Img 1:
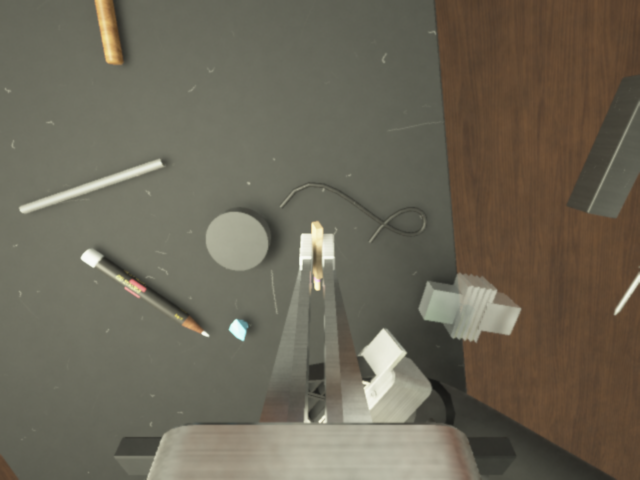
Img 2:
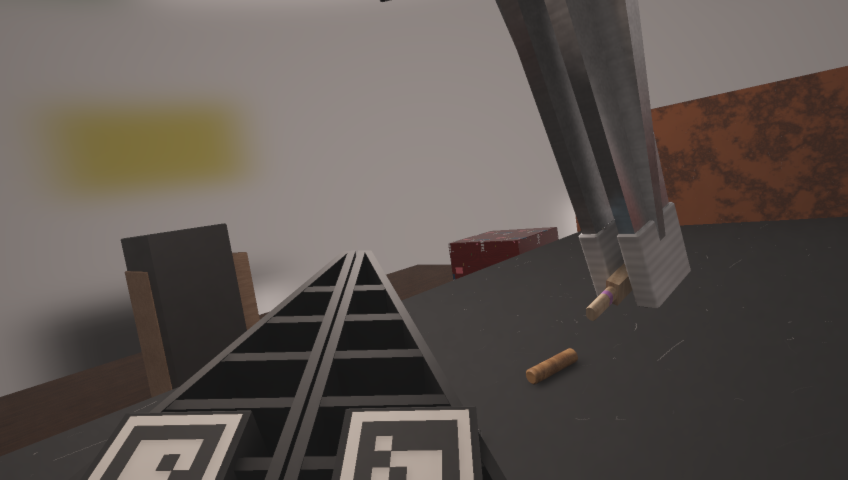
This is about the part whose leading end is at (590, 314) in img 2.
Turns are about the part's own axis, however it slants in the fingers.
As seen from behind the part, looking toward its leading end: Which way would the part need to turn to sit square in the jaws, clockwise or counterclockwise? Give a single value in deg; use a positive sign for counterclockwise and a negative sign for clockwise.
-20
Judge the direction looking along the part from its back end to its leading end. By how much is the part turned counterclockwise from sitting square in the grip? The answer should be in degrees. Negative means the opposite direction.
20
